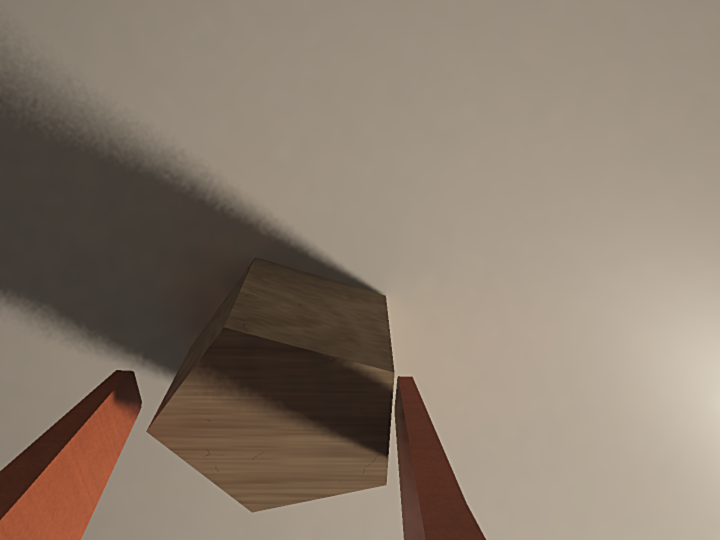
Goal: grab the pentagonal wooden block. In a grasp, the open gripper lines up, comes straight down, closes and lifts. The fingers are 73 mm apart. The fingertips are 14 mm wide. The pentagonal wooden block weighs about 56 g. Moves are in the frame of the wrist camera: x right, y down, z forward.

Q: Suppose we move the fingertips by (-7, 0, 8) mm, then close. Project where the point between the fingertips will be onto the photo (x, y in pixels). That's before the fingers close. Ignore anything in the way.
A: (251, 381)

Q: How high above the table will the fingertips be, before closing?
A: 11 mm

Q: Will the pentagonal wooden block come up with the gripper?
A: No

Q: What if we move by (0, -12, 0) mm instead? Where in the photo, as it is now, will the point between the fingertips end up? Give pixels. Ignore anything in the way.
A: (267, 347)

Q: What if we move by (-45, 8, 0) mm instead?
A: (109, 418)
